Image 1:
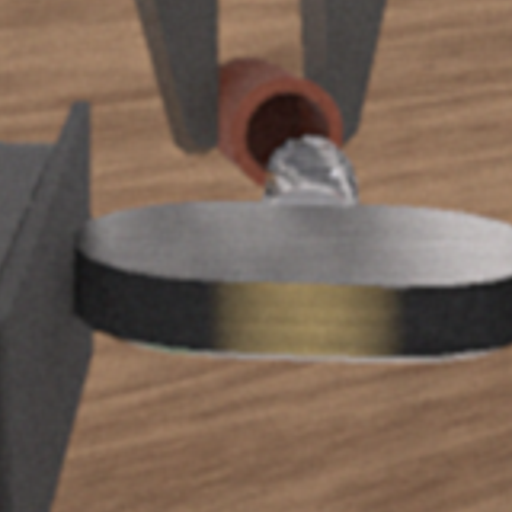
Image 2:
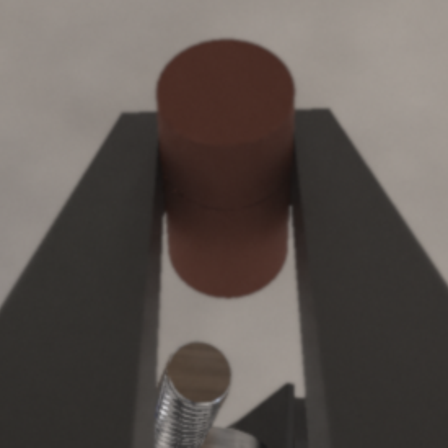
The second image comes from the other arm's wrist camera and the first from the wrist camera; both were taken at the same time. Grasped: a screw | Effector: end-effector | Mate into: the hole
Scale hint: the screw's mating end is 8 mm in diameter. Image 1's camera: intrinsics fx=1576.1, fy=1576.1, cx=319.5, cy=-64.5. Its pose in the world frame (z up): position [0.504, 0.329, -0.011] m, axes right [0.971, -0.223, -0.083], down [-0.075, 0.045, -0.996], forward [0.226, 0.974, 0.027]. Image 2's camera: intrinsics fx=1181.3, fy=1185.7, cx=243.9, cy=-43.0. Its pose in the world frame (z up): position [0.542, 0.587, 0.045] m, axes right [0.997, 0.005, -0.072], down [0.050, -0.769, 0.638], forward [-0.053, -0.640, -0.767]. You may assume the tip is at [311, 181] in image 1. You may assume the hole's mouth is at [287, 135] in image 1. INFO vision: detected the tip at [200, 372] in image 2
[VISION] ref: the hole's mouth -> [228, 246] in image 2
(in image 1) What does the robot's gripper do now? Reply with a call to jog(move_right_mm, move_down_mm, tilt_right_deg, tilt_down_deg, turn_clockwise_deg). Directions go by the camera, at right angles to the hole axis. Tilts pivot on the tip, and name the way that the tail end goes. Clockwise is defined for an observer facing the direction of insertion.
jog(3.5, -0.3, 13, -2, 0)
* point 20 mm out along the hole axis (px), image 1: [333, 165]
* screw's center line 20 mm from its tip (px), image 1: [309, 237]
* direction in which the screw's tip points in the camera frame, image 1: [0.00, -0.05, 1.00]
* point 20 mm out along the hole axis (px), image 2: [229, 348]
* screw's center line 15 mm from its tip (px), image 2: [175, 426]
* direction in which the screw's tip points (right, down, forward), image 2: [0.23, -0.69, -0.69]
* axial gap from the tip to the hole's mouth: 26.0 mm
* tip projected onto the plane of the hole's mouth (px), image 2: [193, 244]
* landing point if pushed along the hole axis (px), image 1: [255, 139]

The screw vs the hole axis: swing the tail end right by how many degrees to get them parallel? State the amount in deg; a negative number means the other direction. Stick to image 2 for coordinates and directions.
13

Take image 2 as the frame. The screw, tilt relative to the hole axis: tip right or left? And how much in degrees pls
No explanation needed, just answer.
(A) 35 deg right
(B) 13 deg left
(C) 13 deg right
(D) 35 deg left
C
